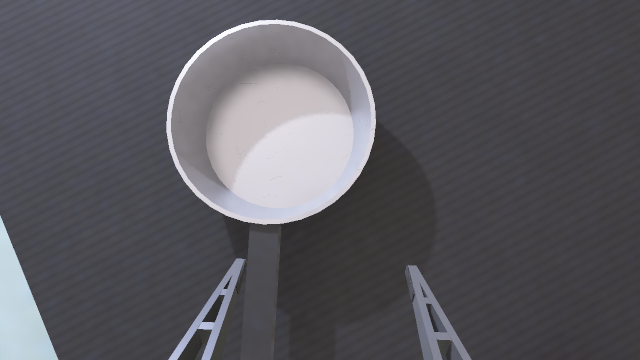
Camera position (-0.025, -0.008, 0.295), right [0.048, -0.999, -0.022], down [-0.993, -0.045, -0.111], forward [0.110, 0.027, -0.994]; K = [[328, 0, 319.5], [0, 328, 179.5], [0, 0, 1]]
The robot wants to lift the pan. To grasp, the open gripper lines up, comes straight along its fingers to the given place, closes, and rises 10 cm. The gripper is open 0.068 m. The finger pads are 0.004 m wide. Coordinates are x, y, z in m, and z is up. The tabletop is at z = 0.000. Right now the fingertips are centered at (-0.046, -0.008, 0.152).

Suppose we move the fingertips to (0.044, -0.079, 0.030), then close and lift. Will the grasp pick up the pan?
No
